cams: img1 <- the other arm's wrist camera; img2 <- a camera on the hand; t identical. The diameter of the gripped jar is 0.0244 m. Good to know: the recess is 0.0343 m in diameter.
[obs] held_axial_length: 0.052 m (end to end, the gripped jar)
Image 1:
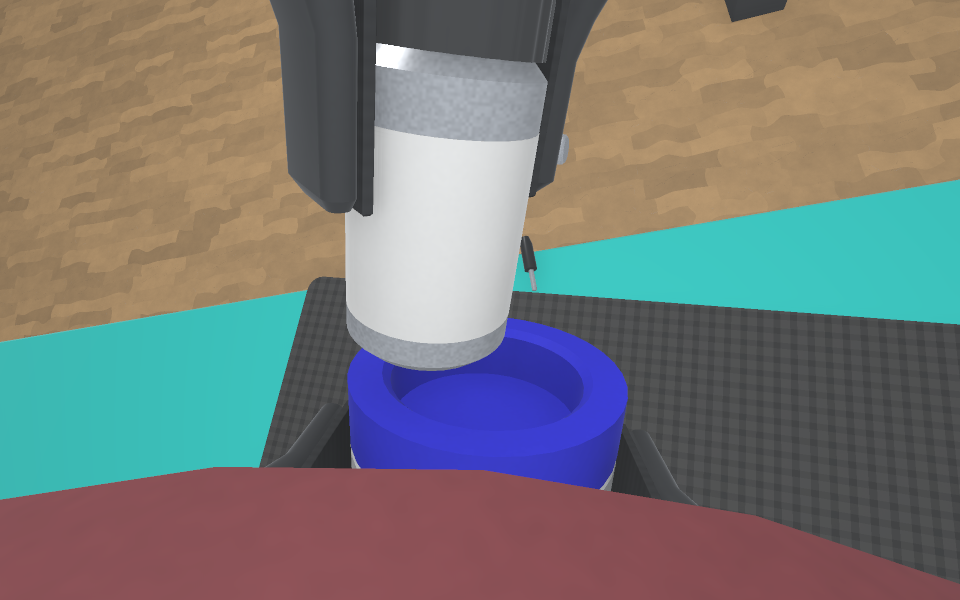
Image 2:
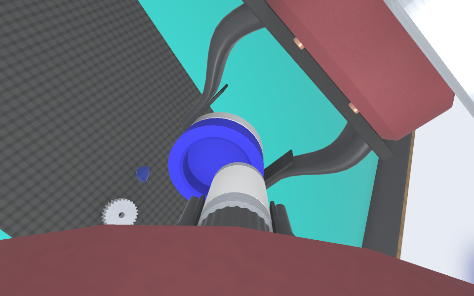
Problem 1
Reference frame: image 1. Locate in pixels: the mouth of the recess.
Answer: (487, 368)
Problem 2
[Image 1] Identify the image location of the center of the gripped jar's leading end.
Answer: (426, 331)
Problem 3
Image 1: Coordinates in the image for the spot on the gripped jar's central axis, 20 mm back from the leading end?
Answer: (436, 209)
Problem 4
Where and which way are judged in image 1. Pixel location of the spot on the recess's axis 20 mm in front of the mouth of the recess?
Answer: (494, 260)
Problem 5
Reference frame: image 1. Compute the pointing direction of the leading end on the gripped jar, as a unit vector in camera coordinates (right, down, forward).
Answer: [-0.12, 0.87, 0.47]
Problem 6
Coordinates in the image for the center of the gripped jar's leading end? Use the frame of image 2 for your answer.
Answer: (238, 185)
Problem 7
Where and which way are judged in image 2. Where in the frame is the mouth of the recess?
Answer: (215, 171)
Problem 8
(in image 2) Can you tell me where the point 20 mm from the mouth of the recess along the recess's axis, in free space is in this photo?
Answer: (207, 194)
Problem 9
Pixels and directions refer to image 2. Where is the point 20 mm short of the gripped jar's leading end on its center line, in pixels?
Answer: (236, 207)
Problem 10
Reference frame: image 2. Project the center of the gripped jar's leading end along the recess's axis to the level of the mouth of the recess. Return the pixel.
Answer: (240, 174)
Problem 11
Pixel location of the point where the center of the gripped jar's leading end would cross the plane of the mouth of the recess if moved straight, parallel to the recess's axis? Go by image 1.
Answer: (425, 386)
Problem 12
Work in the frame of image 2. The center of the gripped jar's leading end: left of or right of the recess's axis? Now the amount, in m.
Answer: 0.0125 m right
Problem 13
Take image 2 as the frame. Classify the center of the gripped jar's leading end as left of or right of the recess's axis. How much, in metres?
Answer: 0.0125 m right
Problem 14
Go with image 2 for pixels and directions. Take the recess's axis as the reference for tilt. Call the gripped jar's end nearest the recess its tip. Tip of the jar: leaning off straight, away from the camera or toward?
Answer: Away
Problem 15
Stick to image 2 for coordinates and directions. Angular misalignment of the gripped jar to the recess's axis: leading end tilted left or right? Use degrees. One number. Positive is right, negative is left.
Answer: 0
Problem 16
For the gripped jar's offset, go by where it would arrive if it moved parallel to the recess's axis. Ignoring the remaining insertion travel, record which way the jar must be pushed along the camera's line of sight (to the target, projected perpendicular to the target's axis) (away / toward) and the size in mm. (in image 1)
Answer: Away, 7.0 mm
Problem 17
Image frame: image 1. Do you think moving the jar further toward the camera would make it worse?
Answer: Yes
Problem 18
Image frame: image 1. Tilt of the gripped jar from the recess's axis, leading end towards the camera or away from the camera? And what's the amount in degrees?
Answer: 8° away
